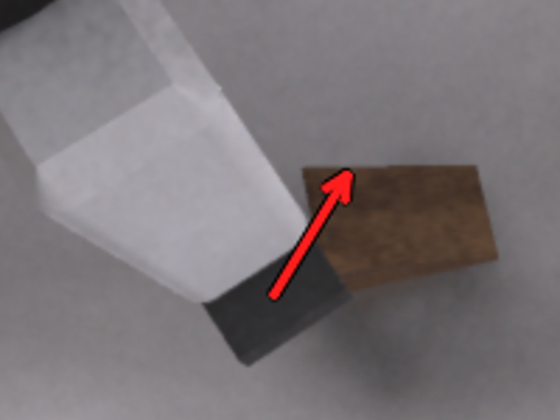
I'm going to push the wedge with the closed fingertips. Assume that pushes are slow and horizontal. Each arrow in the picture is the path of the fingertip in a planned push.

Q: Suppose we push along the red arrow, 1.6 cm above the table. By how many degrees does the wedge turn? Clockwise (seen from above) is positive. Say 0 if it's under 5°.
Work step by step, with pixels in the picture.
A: The push goes from (273, 295) to (347, 175).
In the picture, it goes mostly up.
The center of mass is at (384, 225). Projected to the push's height, it's at (381, 217).
The push's line passes left of the center of mass.
Pushing up, left of the center of mass, turns it clockwise.
Answer: 22
